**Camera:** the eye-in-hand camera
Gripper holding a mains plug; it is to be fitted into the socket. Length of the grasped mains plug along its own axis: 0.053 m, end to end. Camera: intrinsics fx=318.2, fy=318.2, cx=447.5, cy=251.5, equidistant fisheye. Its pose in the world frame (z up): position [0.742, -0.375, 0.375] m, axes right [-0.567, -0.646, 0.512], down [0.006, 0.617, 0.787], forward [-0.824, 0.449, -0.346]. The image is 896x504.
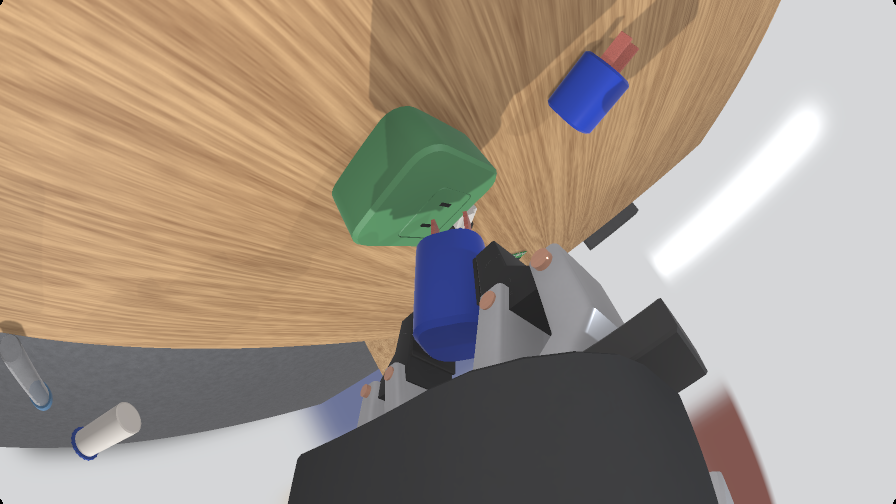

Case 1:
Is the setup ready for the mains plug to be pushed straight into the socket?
Not yet. Swing the mains plug's back end 20° right and 29° away from the camera, pivoting on its tip. Roll it 30° counterclockwise, as seen from its back end. Move the mains plug 3.9 mm left and 4.2 mm away from the camera. Then push it straight in.
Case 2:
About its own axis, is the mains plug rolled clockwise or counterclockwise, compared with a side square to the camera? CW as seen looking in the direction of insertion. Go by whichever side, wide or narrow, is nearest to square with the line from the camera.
counterclockwise
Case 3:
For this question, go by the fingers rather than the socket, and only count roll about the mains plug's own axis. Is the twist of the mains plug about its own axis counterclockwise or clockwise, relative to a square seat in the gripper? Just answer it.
clockwise
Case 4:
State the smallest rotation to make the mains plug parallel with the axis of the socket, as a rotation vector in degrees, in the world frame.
[6, -34, 0]
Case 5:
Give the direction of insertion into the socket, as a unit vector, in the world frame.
[0.00, 0.00, -1.00]
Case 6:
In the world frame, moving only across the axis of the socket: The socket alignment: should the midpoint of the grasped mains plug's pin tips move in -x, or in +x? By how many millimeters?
2.1 mm -x
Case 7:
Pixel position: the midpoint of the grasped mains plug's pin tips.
(450, 220)
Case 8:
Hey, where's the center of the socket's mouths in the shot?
(435, 215)
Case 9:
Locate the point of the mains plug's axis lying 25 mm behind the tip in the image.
(454, 268)
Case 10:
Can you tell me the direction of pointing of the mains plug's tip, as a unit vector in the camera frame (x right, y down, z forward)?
[-0.04, -0.71, 0.70]
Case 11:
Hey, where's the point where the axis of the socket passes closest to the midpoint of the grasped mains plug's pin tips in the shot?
(445, 229)
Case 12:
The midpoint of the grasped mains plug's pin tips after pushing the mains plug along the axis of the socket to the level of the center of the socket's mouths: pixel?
(440, 206)
